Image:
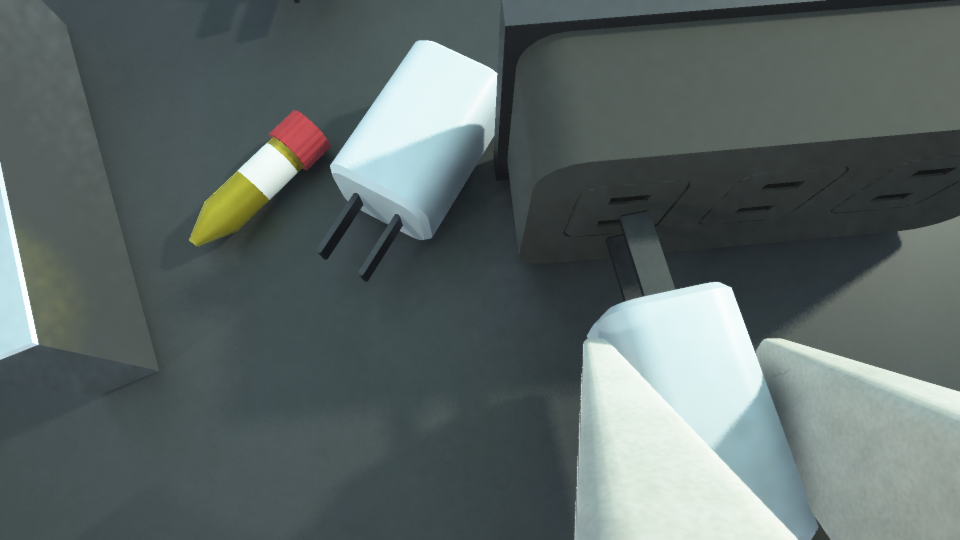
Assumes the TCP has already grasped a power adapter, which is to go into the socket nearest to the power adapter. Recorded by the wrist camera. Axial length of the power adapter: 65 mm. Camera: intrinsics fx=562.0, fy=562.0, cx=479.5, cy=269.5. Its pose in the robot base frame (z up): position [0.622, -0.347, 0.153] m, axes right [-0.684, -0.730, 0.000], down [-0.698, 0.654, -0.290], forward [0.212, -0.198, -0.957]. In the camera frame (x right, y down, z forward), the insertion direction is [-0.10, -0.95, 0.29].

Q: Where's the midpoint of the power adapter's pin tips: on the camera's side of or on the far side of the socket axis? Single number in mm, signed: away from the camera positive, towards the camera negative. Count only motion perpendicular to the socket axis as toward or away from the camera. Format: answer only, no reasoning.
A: -1
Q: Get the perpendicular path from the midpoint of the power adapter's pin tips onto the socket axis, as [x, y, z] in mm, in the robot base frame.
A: [0.0, 0.0, -0.8]
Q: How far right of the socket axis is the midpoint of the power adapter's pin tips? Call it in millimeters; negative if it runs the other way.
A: 0
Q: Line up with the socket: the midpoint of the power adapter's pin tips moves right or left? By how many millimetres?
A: 0 mm
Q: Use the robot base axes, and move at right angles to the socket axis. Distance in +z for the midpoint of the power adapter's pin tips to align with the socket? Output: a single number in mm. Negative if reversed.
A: -1
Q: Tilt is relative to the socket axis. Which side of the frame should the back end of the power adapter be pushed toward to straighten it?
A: Left
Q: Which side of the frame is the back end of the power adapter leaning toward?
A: Right
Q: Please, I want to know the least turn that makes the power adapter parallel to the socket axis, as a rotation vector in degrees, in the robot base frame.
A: [0, 0, -7]
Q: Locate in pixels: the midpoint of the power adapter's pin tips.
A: (625, 225)
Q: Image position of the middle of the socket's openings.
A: (621, 211)
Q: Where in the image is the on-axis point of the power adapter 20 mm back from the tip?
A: (653, 312)
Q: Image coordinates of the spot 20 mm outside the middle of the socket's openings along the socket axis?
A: (637, 298)
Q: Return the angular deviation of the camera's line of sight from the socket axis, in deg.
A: 69
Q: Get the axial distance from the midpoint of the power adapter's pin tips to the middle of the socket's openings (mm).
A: 3
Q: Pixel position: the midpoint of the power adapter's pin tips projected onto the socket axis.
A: (624, 226)
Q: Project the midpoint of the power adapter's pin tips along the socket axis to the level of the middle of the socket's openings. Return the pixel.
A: (622, 210)
